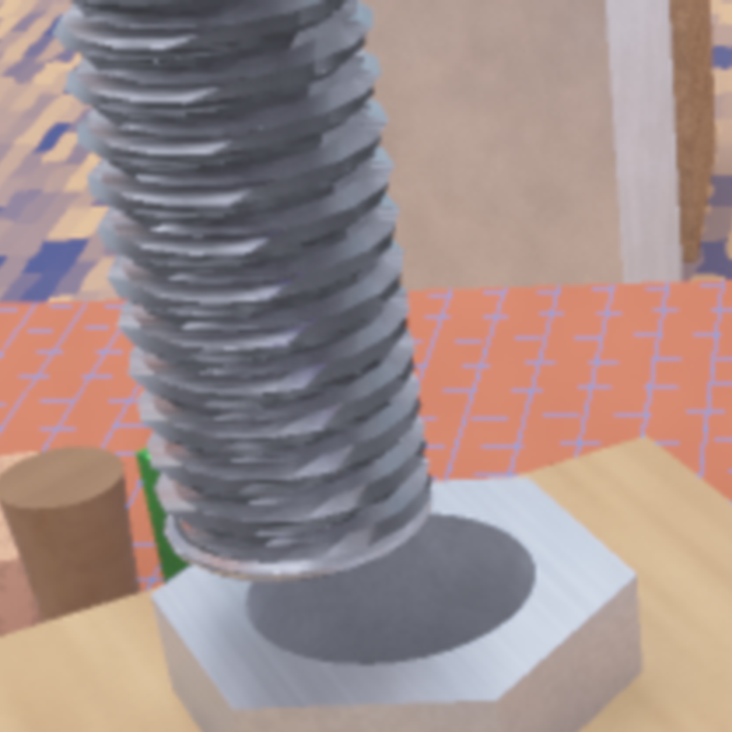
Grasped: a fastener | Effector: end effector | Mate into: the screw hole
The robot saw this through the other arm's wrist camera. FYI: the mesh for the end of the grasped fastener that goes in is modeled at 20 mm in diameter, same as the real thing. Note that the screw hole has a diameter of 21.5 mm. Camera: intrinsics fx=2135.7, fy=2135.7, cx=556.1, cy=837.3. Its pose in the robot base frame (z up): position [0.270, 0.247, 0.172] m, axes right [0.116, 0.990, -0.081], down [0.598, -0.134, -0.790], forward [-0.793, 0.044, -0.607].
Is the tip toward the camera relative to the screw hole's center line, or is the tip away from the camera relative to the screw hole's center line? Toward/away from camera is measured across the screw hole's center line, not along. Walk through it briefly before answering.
Tip at (301, 518), screw hole at (391, 584)
Gap along the axis ≈ 5.8 mm
Pushed straight in, it lands at (313, 587)
Its miss has a component of 8.5 px away from the camera
Scale that way ≈ 6.83 px/mm
Offset = 8.5 / 6.83 = 1.2 mm
So: Away
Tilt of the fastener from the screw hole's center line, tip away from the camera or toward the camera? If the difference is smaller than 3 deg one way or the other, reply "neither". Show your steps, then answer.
Tip at (301, 518)
30 mm back along its center line: (229, 104)
If it were straight, that would be at (229, 104)
The difference has a component of 0.0 px away from the camera
At about 5.04 px/mm, that's 0.0 / 5.04 = 0.0 mm
Its tail end leans asin(0.0 / 30) = 0° that way
So: neither
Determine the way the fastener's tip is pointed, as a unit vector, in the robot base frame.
[0.00, 0.00, -1.00]
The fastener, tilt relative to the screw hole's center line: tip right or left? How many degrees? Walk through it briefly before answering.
Tip at (301, 518)
30 mm back along its center line: (229, 104)
If it were straight, that would be at (229, 104)
The difference has a component of 0.0 px left
At about 15.74 px/mm, that's 0.0 / 15.74 = 0.0 mm
Its tail end leans asin(0.0 / 30) = 0° that way
So: 0 deg
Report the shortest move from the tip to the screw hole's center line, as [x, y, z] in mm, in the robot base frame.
[1.0, 5.7, 0.0]
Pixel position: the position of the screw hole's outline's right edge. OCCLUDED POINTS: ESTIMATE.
(534, 563)
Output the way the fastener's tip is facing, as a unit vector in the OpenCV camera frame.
[0.08, 0.79, 0.61]
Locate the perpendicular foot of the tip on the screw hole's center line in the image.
(380, 514)
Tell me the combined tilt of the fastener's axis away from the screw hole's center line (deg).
0 deg
